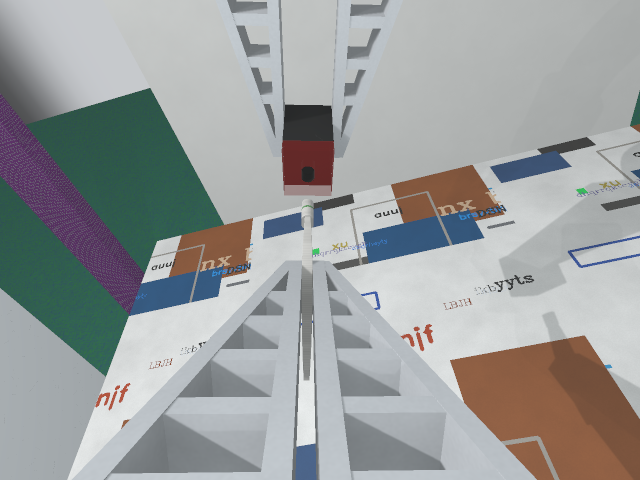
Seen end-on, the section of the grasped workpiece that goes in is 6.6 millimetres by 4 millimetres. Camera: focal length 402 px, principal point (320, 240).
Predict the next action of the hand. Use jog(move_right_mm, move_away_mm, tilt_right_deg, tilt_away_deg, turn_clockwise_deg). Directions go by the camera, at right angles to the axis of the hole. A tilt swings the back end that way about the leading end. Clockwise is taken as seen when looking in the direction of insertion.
jog(0.0, 0.0, 0, 0, 0)
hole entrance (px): (307, 174)
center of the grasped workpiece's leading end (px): (307, 205)
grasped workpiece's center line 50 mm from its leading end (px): (306, 339)
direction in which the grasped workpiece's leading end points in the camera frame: [-0.02, -0.75, 0.66]
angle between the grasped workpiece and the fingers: 32.5 degrees
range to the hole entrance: 15.1 cm
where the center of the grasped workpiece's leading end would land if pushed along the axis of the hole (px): (307, 174)
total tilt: 0.0 degrees
